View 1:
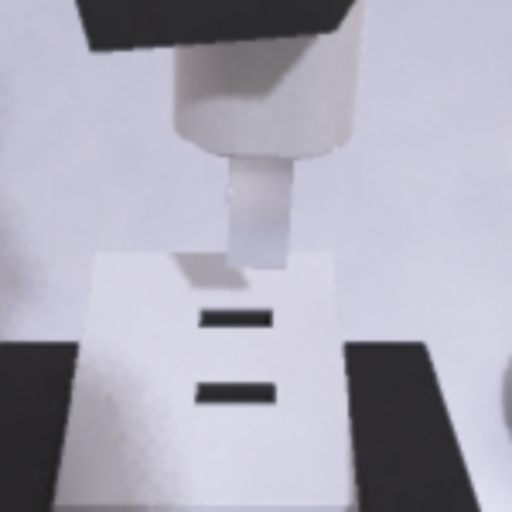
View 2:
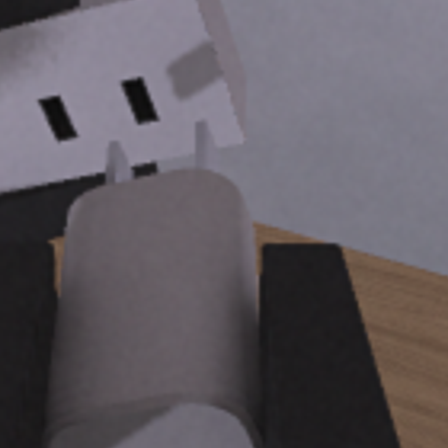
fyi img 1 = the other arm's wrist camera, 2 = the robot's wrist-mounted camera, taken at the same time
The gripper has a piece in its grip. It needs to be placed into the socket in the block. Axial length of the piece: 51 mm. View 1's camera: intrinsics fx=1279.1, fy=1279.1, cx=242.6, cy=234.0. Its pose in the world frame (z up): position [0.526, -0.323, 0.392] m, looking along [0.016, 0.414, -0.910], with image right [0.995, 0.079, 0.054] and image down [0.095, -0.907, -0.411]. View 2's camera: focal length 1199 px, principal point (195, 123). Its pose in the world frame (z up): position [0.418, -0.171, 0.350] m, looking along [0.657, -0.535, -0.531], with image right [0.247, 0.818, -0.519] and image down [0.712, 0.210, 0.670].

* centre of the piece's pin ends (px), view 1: (255, 234)
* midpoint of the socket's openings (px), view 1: (235, 354)
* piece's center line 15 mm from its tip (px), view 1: (261, 112)
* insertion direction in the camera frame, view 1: [0.00, 0.83, 0.56]
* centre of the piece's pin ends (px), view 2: (163, 145)
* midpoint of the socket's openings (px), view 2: (98, 110)
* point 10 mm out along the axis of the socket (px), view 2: (91, 153)
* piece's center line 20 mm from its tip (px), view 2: (160, 248)
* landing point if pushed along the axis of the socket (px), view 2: (167, 107)
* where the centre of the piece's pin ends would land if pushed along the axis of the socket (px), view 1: (255, 299)

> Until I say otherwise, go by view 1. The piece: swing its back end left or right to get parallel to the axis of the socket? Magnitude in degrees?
2 deg left

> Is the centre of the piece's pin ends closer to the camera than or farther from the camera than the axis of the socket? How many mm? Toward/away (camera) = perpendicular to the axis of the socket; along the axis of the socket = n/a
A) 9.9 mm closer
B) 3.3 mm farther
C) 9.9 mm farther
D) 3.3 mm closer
C

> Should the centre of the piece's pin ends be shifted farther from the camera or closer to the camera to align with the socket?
closer

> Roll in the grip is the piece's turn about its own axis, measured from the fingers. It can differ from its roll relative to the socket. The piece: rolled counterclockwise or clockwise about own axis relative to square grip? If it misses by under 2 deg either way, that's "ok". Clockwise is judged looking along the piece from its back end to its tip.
counterclockwise
